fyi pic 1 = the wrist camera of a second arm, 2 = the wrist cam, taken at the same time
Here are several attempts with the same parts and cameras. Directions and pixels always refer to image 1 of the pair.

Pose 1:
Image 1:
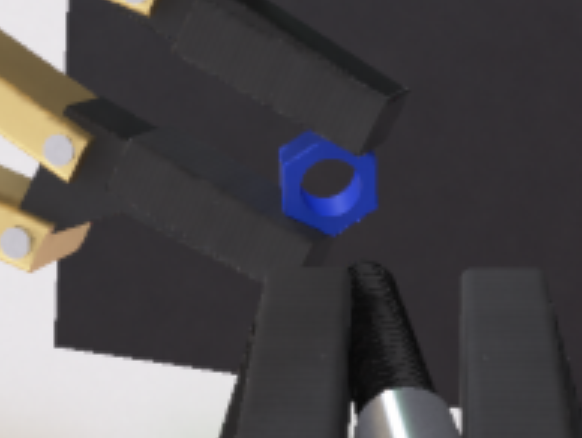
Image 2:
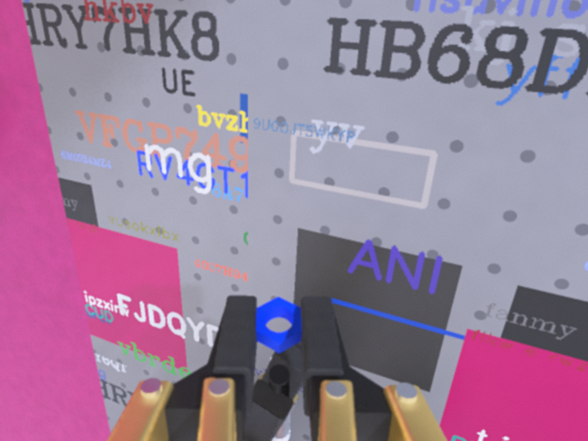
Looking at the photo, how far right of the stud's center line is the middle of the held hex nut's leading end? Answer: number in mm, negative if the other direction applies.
0.0
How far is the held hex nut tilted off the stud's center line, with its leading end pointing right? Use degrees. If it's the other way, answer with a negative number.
0
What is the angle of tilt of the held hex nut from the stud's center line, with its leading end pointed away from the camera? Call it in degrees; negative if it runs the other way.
0

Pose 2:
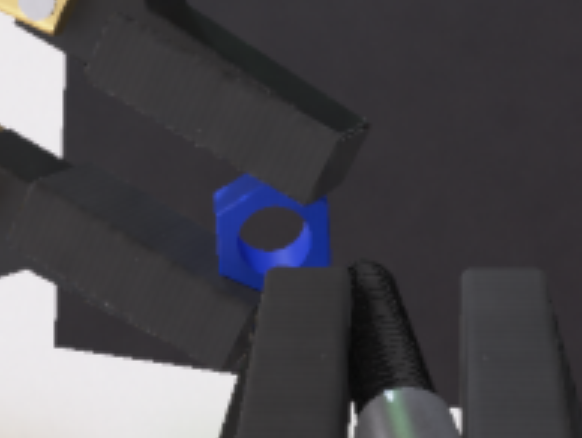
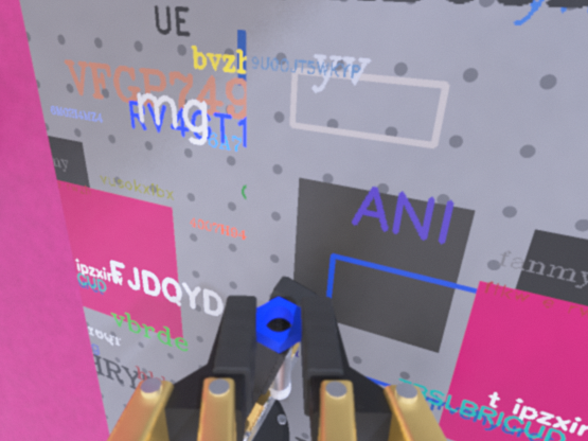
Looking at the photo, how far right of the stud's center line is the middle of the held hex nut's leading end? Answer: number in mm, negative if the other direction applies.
-8.3
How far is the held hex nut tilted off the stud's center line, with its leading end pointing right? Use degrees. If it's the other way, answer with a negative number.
0
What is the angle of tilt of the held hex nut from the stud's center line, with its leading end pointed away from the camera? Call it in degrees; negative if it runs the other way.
0
